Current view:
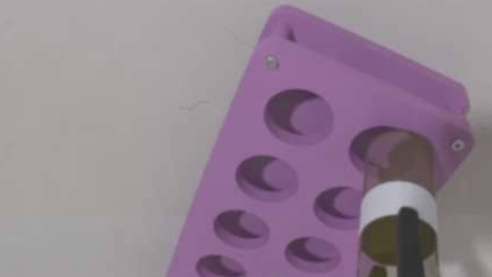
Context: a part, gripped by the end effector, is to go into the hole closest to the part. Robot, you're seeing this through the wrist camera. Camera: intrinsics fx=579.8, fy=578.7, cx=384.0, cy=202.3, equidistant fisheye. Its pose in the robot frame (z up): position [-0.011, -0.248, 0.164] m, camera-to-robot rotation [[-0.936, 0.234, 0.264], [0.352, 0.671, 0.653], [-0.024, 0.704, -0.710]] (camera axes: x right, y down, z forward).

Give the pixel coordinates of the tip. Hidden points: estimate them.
x=399, y=153
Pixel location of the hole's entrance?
x=383, y=153
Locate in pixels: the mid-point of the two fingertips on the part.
x=391, y=242
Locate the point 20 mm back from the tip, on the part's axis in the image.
x=398, y=200
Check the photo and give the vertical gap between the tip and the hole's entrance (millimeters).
5.5 mm
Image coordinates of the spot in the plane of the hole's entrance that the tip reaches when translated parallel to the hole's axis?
x=399, y=142
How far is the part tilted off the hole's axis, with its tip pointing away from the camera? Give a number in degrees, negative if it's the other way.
0
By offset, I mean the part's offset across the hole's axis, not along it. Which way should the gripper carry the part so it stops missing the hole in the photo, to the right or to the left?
It should carry it to the left.
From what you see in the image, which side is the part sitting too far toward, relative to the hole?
The right
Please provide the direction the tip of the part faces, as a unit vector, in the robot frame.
[0.00, 0.00, -1.00]
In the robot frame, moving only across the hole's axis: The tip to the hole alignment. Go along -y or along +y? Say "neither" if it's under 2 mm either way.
+y
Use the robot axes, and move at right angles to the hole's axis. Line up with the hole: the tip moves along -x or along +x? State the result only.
+x
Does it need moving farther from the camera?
Yes.
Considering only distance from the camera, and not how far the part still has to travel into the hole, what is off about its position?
It is too close to the camera
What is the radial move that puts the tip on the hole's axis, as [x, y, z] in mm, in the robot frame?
[6.2, 2.6, 0.0]
